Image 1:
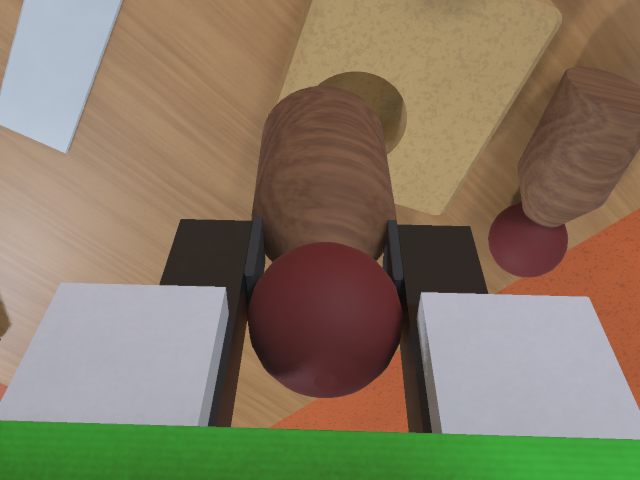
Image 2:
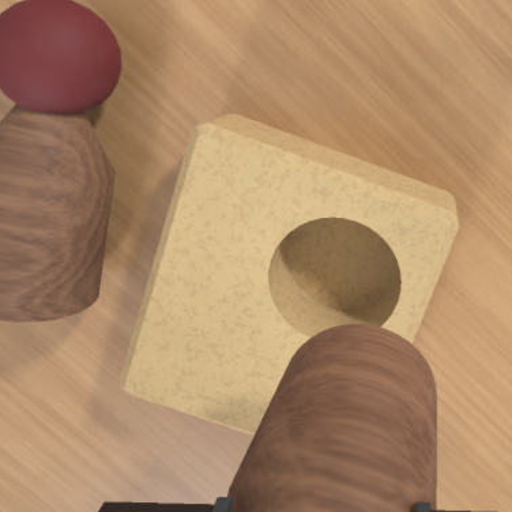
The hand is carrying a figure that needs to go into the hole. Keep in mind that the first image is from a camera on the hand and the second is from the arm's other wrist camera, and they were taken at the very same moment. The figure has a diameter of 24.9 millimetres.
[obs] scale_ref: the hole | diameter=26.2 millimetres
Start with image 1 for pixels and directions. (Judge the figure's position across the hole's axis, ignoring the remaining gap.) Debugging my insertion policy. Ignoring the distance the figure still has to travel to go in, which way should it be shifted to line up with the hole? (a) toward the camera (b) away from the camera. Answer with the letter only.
b
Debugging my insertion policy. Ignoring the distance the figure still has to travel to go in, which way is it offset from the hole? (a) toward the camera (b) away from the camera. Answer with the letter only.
a
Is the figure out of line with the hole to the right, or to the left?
left
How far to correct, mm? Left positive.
-7 mm
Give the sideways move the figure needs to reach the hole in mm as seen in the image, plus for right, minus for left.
+7 mm
